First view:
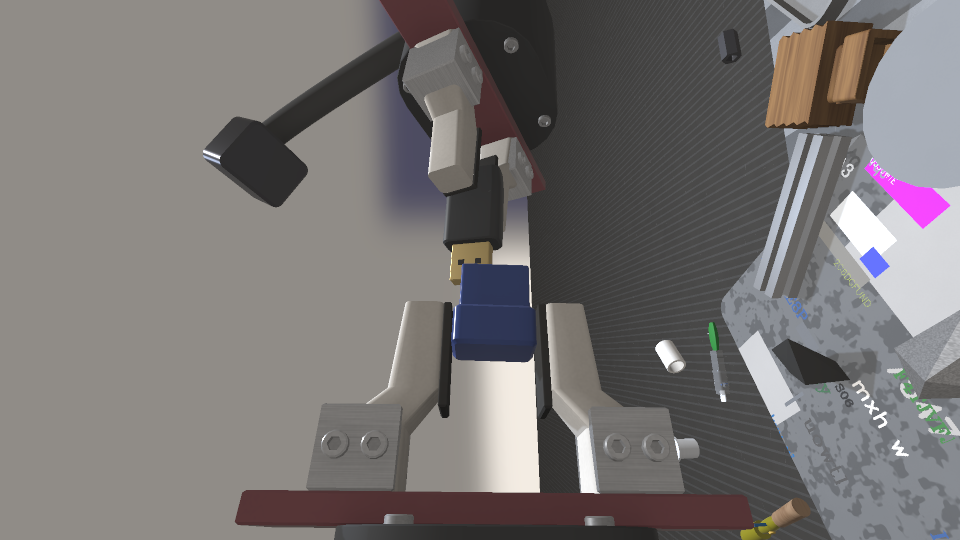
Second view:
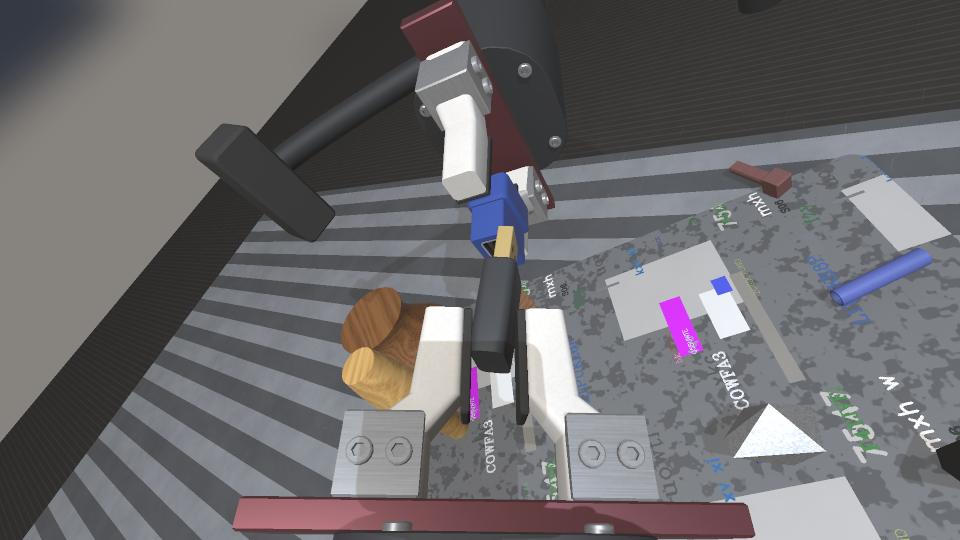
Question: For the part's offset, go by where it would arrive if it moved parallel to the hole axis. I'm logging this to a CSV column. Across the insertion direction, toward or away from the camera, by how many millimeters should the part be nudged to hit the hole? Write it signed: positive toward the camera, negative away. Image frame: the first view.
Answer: 6.3
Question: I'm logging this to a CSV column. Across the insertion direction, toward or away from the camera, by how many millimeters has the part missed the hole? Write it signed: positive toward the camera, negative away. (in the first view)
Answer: -6.3
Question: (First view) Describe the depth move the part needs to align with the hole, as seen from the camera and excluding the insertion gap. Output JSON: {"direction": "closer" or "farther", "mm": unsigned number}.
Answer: {"direction": "closer", "mm": 6.3}
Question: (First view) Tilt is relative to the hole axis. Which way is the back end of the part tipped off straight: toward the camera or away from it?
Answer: The back end is tipped toward the camera.
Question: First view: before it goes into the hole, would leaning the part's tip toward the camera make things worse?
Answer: no
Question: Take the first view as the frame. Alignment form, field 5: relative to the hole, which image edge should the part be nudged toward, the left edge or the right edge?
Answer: Right edge
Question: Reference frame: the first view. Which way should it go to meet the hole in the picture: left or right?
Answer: Right
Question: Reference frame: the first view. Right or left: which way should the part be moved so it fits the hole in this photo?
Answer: right
